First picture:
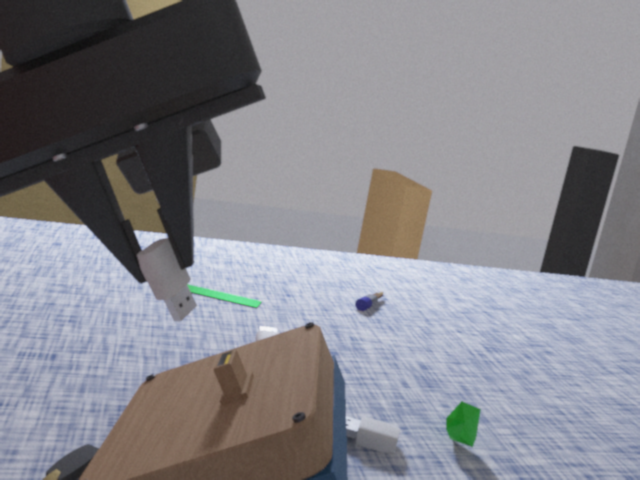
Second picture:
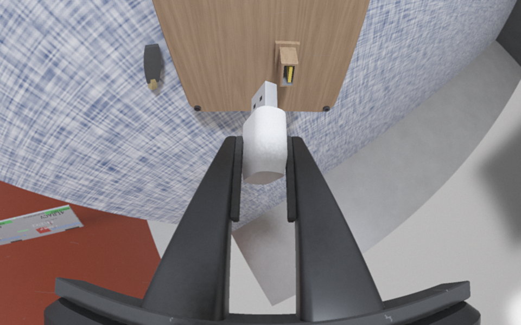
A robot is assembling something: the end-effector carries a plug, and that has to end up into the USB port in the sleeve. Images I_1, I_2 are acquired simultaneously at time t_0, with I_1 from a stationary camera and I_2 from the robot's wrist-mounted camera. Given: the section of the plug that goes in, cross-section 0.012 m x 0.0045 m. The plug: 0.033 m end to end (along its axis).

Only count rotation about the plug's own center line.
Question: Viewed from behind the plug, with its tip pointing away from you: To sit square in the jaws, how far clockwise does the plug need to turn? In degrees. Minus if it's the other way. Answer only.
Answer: -26
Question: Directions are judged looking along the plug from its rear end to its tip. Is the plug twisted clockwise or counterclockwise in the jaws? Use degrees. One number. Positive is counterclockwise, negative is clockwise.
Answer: -26
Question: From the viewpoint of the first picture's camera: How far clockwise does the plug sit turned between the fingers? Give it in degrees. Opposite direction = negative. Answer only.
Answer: 26
